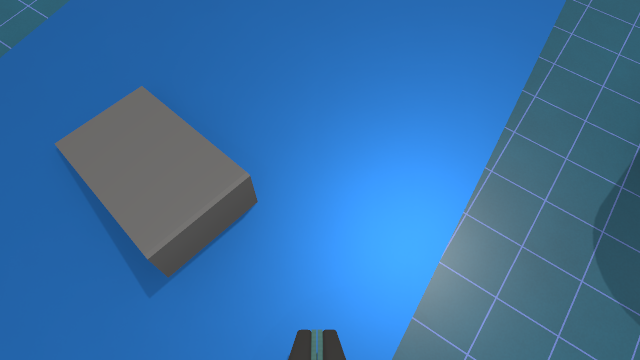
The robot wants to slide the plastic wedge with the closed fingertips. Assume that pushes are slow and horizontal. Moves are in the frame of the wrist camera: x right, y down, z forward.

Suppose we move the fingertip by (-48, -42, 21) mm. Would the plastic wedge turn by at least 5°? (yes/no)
no
